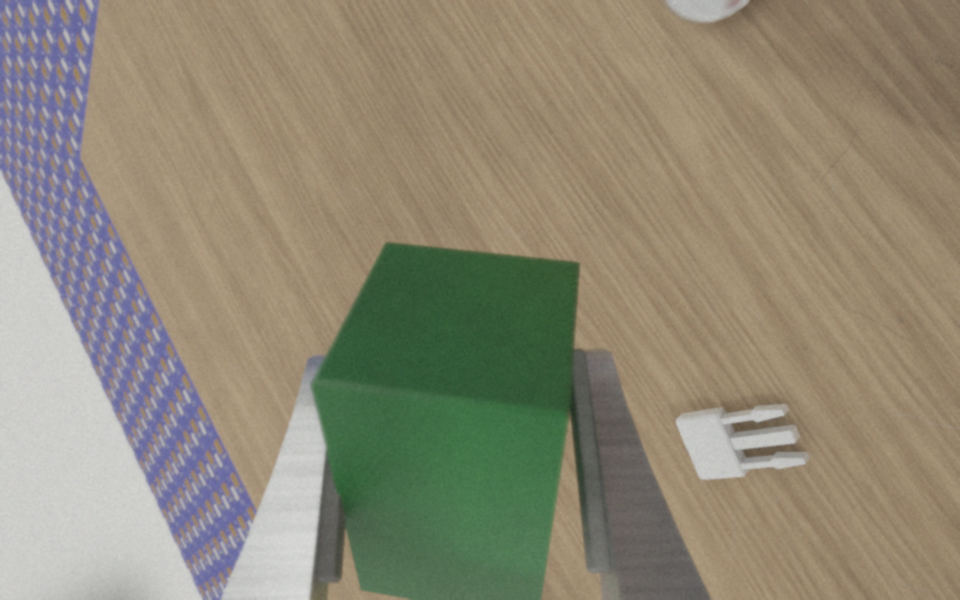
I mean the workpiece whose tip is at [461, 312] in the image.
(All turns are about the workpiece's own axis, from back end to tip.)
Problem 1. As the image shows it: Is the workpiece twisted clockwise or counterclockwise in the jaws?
Clockwise
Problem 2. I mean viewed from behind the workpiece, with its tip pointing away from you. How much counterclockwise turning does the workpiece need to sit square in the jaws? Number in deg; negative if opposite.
-12
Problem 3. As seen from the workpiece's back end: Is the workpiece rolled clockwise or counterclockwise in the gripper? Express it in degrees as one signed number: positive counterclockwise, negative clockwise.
12
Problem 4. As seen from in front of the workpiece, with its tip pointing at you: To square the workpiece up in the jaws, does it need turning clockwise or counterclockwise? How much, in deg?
Counterclockwise, 12°
